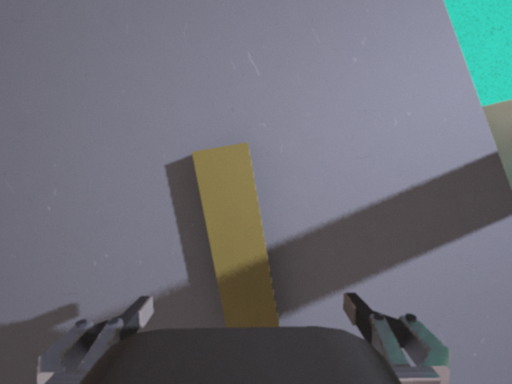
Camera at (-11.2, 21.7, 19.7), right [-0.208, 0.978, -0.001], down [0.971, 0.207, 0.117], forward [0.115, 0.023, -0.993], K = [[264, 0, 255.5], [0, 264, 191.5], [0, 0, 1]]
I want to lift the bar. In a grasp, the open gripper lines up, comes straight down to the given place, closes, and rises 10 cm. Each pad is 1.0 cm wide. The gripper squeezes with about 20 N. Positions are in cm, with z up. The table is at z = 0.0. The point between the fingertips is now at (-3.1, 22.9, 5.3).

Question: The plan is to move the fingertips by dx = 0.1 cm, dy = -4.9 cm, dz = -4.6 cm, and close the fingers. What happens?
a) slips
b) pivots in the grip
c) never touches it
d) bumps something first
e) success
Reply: d
